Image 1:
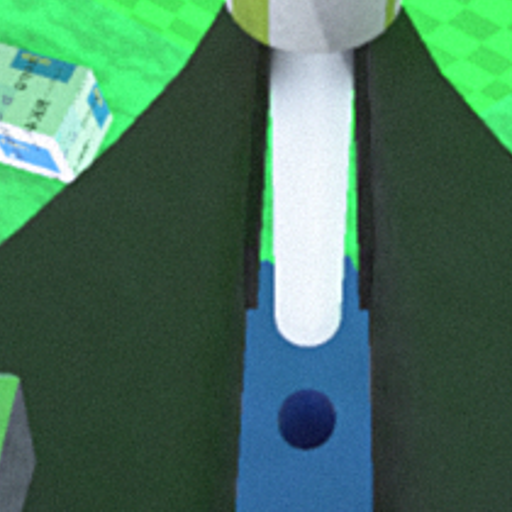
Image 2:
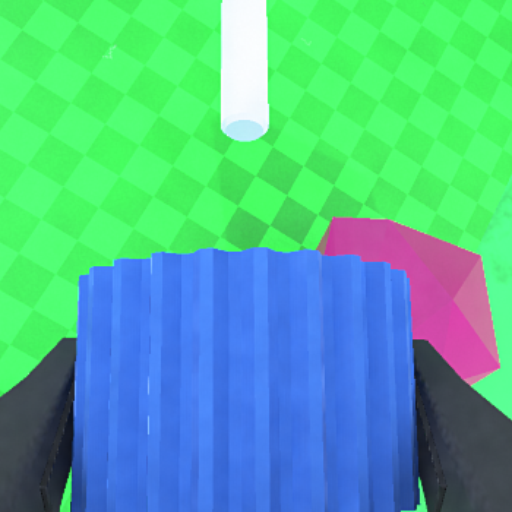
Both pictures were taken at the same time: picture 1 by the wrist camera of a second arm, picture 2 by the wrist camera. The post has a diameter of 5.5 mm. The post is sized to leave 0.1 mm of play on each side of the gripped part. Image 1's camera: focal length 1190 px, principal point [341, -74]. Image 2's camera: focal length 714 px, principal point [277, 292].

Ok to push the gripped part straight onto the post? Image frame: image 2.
No. Swing the gripped part's tail end 11° toward the viewer, pivoting on its leading end. Then push it straight on.
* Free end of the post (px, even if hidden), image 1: [307, 318]
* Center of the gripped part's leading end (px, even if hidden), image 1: [306, 419]
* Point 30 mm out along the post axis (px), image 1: [305, 465]
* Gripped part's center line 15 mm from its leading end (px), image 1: [319, 460]
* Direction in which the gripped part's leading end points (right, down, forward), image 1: [-0.07, -0.62, -0.78]
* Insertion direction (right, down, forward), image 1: [0.03, -0.73, -0.68]
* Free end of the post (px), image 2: [244, 130]
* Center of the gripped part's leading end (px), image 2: [245, 285]
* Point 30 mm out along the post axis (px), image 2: [245, 385]
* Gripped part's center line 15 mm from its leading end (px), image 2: [246, 430]
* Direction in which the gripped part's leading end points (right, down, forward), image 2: [-0.01, -0.98, 0.18]
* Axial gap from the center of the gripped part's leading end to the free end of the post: 19 mm
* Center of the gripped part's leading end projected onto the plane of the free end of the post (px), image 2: [245, 130]
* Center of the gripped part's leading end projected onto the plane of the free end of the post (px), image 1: [308, 319]
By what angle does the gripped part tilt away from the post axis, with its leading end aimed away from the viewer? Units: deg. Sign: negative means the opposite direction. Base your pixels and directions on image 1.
-9
